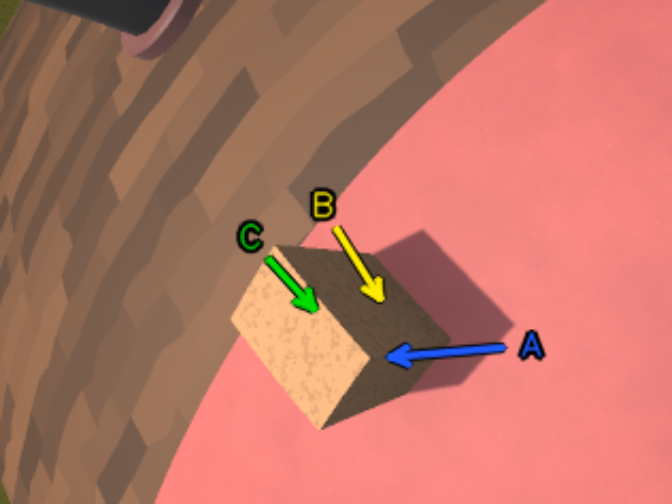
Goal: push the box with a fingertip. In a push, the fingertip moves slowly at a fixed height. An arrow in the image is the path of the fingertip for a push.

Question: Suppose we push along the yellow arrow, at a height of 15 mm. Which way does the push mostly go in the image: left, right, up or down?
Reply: down

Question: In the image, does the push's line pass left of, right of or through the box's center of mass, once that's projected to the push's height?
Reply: Right of it

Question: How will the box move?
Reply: It slides, and turns clockwise by about 30° (seen from above).
